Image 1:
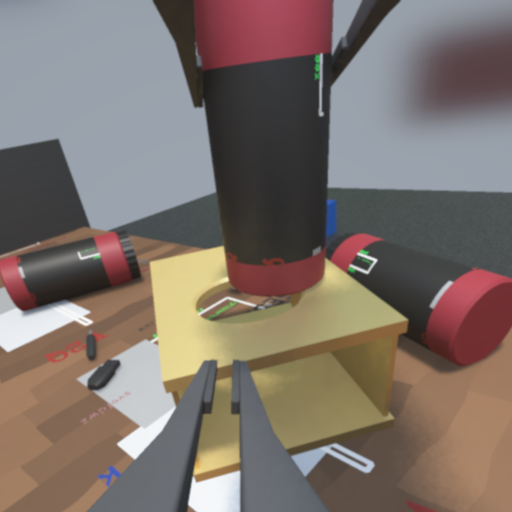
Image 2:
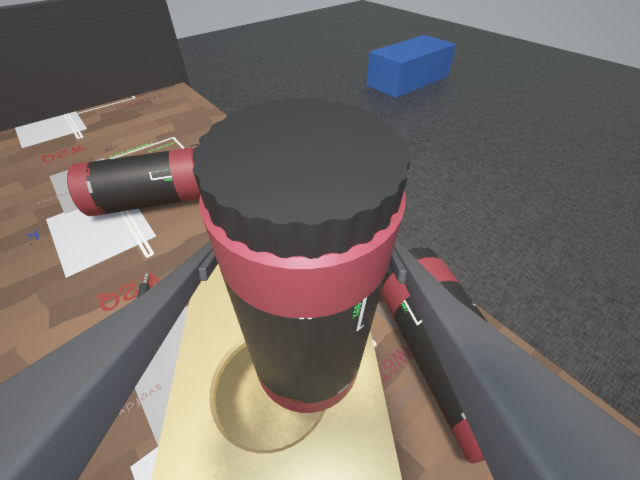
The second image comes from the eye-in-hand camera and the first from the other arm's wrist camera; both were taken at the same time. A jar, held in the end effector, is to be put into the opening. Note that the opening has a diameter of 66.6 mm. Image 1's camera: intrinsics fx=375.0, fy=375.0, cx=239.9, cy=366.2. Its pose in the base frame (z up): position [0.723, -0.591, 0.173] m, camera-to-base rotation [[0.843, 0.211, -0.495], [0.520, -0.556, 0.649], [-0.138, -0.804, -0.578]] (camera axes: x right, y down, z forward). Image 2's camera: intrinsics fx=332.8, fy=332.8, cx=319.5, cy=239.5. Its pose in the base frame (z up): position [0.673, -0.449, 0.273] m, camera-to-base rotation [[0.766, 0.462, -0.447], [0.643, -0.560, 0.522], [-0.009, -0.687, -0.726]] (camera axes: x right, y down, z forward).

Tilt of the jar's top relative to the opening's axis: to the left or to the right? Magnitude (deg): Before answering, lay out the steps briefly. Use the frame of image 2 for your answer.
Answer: Leading end at (307, 358)
50 mm back along its center line: (306, 318)
If it were straight, that would be at (304, 315)
The difference has a component of 1.8 px to the right
At about 2.02 px/mm, that's 1.8 / 2.02 = 0.9 mm
Its top leans asin(0.9 / 50) = 1° that way, so its leading end points to the left
Answer: right, 1 degree
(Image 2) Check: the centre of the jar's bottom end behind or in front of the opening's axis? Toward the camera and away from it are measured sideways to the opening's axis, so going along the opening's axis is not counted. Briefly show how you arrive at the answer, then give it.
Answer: Image 2: leading end at (307, 358), opening at (270, 383)
Image 1: leading end at (275, 275), opening at (247, 294)
Let g be the gap along the axis, d the offset away from image 2's camera, and s the offset to the right in image 2
s ≈ 24.2 mm
In image 2 it looks 5.2 mm out along the axis: 0.37 g + 0.92 d - 0.14 s = 5.2
In image 1 it looks 9.4 mm out along the axis: 0.91 g + 0.39 d + 0.14 s = 9.4
Solving: g = 3.1 mm, d = 8.1 mm
Answer: behind
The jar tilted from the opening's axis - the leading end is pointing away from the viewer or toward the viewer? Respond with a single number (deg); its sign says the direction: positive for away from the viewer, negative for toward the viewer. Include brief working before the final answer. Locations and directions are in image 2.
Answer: If it were straight, the jar would be seen about 24° from end-on
It's seen about 22° from end-on
Its top leans 24 - 22 = 2° toward the viewer, so its leading end points away from the viewer
Answer: 2
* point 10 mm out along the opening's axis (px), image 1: (245, 279)
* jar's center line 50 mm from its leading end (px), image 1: (271, 193)
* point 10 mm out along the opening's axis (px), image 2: (268, 376)
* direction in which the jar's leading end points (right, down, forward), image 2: [-0.02, 0.66, 0.75]
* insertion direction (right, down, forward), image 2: [0.01, 0.69, 0.73]
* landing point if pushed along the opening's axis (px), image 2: (308, 360)
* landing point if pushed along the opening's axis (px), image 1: (276, 280)
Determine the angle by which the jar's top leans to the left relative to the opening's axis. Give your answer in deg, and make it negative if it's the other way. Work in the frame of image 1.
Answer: -2
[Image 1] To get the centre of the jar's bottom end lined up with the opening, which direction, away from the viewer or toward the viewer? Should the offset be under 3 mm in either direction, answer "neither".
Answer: toward
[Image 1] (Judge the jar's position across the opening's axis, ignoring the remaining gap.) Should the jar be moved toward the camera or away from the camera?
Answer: toward the camera
